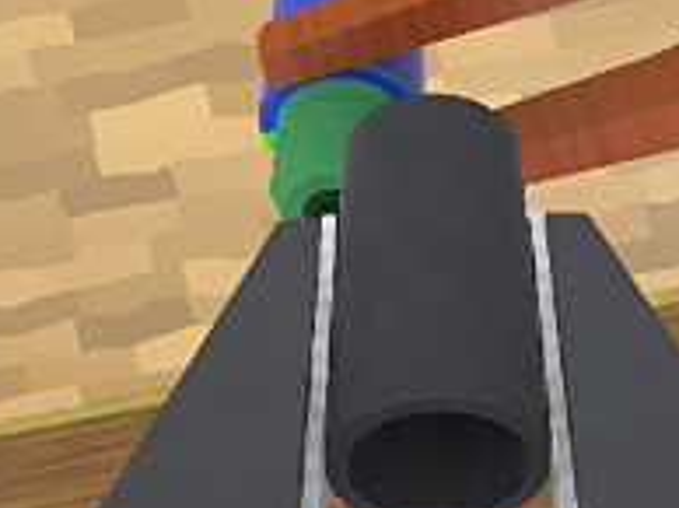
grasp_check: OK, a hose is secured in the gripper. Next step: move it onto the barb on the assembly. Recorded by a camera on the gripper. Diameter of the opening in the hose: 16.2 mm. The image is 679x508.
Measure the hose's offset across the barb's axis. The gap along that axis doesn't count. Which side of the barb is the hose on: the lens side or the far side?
the lens side
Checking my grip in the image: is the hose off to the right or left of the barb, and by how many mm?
Right, 10.6 mm
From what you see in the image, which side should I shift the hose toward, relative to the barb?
The left
